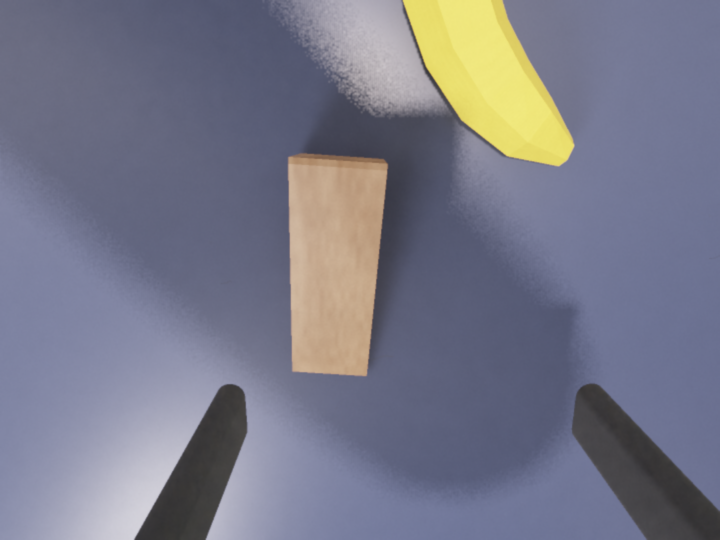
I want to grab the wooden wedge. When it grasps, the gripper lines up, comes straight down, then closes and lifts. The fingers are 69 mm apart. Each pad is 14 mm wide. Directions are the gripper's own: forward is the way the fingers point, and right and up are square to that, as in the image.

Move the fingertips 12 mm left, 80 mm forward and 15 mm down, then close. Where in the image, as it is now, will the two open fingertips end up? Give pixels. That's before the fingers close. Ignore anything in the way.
(266, 332) and (448, 331)

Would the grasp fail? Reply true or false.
false

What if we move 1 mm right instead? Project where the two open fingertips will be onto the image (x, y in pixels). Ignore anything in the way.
(253, 409) and (576, 409)

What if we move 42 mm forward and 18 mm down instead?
(282, 386) and (507, 385)

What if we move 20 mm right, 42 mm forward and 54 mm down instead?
(349, 487) and (562, 487)

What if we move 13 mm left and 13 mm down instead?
(192, 462) and (505, 462)
